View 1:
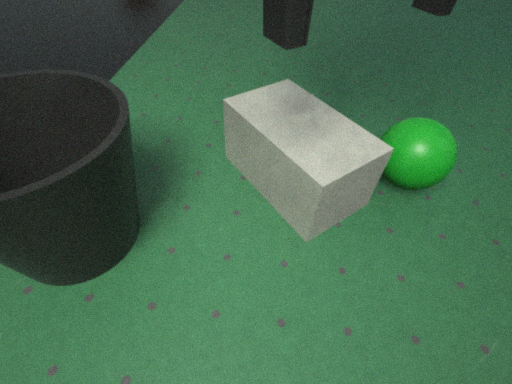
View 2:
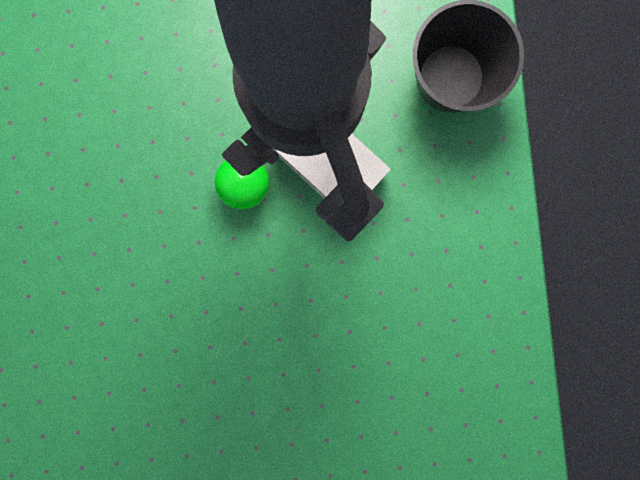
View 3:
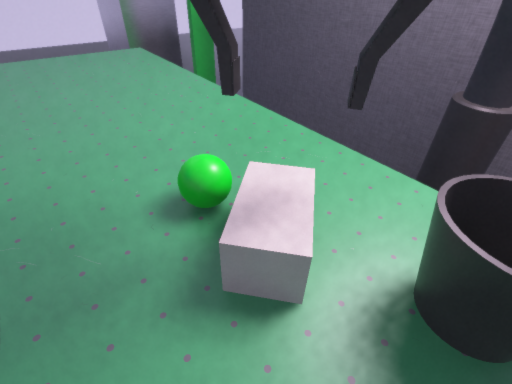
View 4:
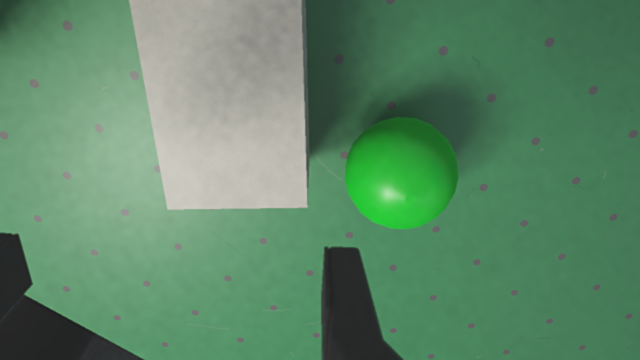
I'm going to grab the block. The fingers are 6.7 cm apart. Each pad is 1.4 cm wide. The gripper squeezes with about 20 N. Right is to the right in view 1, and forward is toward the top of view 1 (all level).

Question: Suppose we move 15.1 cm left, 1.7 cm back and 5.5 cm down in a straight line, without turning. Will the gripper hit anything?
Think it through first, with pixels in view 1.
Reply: Path of the gripper's tip: (366, 23) to (7, 154)
Height above the table: 10.4 cm to 4.9 cm
After 13.8 cm, a finger hits the cup at (123, 93).
Answer: Yes.
